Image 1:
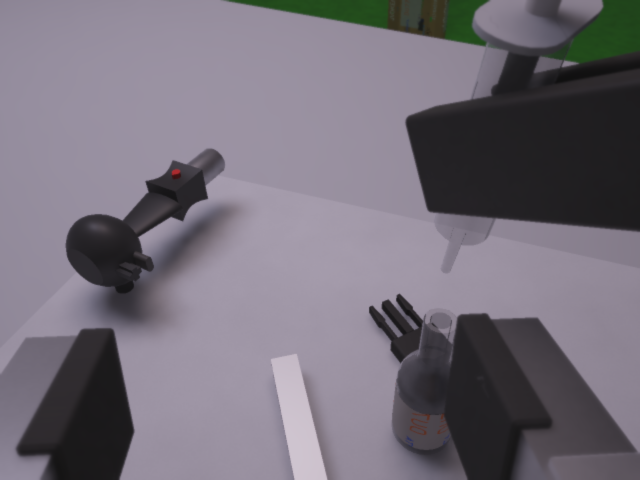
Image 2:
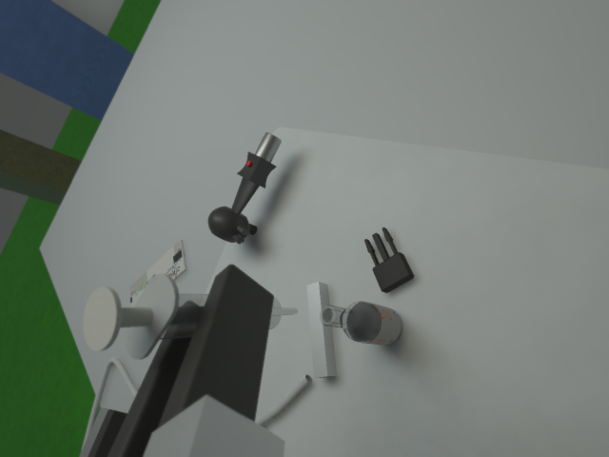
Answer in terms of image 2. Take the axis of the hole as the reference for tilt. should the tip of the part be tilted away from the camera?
no
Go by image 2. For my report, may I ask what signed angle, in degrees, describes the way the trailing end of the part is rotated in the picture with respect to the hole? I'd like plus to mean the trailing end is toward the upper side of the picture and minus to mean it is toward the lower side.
-7.2°
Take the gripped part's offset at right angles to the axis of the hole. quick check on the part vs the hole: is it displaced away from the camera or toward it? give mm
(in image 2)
away from the camera, 1.6 mm
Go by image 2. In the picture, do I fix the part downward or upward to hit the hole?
Fix it upward in the picture.
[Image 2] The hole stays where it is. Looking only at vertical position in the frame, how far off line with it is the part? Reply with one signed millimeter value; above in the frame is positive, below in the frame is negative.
-1.0 mm
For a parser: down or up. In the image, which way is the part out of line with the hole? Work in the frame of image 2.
down
